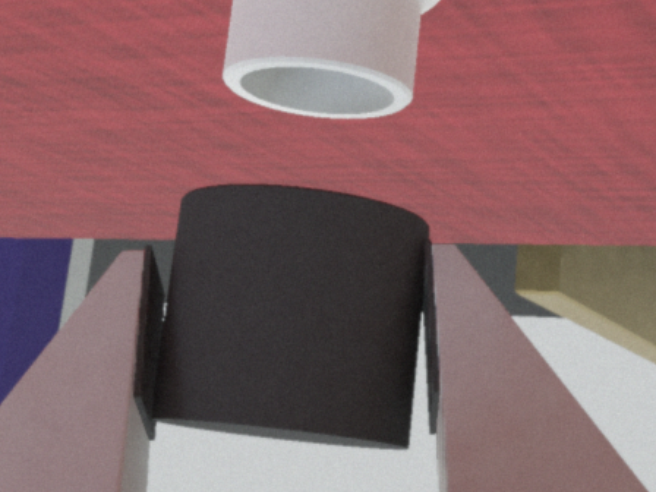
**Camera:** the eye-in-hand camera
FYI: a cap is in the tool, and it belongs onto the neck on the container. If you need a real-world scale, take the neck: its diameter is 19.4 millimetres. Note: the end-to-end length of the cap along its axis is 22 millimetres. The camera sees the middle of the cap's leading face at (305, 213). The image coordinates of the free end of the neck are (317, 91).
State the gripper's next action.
It's lined up and straight, so push it straight on.
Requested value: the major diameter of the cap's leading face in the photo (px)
249
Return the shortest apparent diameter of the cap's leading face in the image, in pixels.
50
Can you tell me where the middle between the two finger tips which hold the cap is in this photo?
(290, 267)
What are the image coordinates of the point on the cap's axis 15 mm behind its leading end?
(287, 364)
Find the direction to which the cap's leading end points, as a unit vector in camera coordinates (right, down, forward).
[0.11, -0.96, 0.25]
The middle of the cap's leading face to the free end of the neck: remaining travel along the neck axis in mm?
13 mm
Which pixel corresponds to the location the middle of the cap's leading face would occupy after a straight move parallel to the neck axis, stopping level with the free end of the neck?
(320, 92)
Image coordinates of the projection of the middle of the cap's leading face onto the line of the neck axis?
(302, 213)
